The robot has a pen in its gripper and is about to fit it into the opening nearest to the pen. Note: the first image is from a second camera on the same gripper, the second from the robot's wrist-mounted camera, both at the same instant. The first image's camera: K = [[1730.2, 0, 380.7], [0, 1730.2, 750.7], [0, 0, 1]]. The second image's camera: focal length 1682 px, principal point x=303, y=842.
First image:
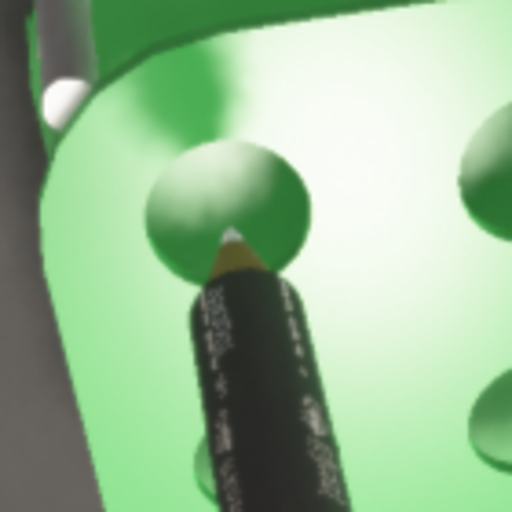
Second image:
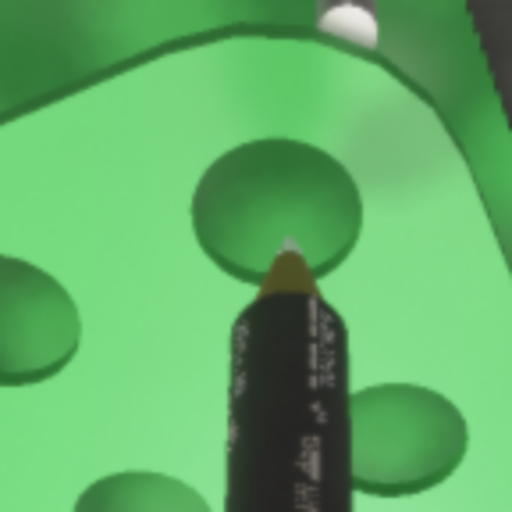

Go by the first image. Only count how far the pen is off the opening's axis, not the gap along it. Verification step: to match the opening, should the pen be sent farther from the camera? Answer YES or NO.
YES
